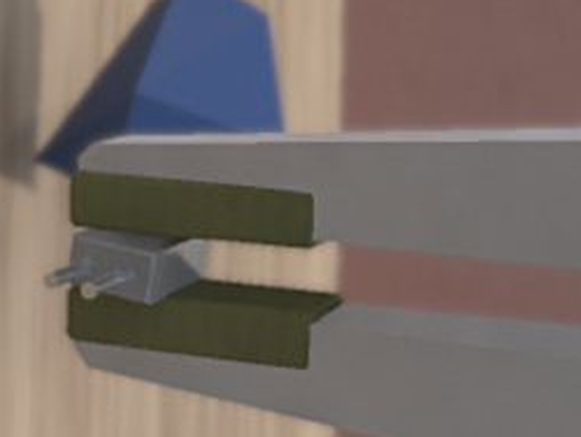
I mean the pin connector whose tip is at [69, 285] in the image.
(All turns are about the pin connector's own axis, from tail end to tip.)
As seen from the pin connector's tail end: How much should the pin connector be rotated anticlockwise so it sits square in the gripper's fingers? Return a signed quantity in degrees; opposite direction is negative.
-8
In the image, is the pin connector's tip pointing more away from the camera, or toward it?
toward
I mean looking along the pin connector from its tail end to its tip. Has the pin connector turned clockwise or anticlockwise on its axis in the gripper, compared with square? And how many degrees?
8° anticlockwise
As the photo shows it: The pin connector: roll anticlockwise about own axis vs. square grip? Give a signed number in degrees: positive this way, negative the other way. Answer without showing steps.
-8
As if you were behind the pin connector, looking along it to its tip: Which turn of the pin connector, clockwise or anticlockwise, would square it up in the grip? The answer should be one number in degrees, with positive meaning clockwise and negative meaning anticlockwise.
8
